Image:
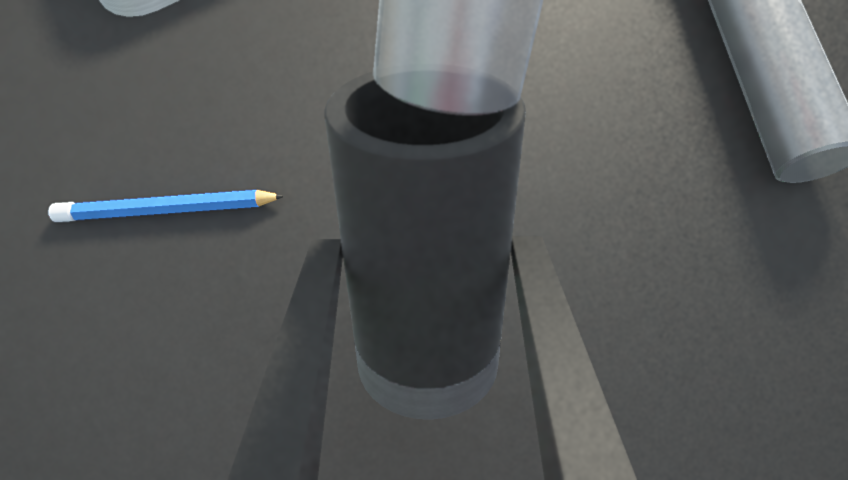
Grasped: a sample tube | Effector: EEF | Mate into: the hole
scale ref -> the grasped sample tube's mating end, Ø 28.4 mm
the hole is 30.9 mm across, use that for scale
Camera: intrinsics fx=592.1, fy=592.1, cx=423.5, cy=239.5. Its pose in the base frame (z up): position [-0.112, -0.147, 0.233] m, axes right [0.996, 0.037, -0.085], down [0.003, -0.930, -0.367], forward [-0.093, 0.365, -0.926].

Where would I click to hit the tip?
(446, 86)
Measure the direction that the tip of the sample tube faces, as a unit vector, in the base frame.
[-0.18, -0.55, -0.82]
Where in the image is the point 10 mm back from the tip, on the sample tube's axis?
(455, 34)
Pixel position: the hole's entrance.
(424, 104)
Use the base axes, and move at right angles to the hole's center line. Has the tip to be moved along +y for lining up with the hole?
no
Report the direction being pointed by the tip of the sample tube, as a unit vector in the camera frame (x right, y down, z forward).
[-0.13, 0.81, 0.57]
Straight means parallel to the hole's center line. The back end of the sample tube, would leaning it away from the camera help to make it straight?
No
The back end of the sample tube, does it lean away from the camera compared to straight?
Yes
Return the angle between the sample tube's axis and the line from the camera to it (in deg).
69.7 deg
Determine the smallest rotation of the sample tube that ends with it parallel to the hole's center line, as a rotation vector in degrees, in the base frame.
[5, -7, 4]
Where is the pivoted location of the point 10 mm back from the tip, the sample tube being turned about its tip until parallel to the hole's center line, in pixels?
(447, 35)
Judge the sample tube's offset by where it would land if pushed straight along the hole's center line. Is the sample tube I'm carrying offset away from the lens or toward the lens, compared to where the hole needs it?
It's offset away from the lens.
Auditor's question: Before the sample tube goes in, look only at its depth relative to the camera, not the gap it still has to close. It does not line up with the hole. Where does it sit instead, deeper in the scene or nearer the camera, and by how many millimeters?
Deeper in the scene, 2 mm
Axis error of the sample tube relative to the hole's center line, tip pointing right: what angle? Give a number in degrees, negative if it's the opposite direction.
-8.2
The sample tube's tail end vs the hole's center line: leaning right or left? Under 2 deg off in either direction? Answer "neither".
right
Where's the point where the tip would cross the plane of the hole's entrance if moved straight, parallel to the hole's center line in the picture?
(446, 99)
